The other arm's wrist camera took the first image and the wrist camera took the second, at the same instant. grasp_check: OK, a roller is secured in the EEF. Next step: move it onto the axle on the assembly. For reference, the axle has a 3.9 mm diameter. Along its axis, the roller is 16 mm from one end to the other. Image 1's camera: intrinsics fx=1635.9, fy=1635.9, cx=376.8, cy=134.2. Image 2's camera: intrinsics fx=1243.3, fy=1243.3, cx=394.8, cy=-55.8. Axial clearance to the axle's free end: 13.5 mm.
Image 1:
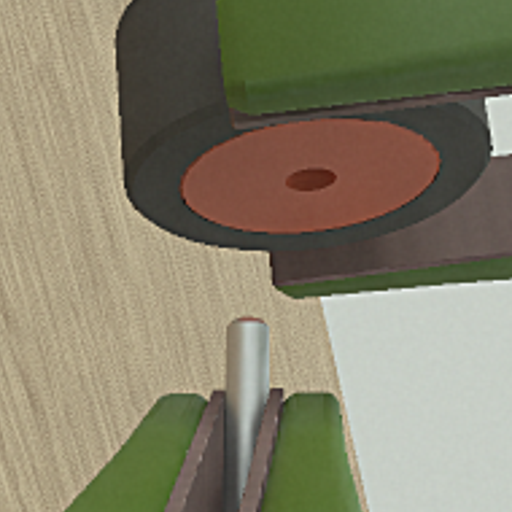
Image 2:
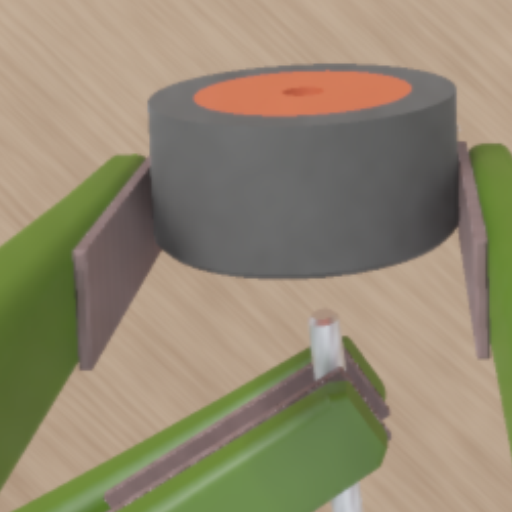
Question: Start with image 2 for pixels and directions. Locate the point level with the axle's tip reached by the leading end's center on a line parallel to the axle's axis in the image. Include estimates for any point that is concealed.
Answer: (322,337)
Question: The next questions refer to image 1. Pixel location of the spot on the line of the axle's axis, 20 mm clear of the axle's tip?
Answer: (251,115)
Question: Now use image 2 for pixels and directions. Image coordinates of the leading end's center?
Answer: (308,228)
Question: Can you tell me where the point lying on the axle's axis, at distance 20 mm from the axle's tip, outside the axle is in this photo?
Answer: (302,156)
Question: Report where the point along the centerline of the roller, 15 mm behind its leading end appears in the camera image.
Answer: (303,98)
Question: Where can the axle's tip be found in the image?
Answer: (322,314)
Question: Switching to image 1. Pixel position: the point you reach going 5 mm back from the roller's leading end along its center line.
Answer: (305,132)
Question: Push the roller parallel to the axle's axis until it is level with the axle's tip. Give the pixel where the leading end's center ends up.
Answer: (310,320)
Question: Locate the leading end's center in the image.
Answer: (310,179)
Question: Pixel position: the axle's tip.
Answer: (247,321)
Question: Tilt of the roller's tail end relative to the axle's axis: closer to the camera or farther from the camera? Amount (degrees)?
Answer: farther, 4.9 degrees
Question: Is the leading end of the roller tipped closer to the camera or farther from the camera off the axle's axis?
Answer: closer
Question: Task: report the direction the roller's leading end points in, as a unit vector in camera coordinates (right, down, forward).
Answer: [0.12, 0.88, -0.45]
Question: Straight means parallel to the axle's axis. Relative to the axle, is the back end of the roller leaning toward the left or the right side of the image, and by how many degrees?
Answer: Toward the left side, 6.0 degrees
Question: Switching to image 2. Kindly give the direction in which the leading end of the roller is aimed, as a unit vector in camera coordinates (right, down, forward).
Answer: [0.03, 1.00, 0.08]
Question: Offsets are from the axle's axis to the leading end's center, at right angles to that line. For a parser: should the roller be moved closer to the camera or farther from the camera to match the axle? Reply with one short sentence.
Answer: It should be moved farther from the camera.
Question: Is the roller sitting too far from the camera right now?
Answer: No
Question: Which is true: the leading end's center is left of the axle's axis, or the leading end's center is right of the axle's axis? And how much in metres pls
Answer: left, 0.0004 m
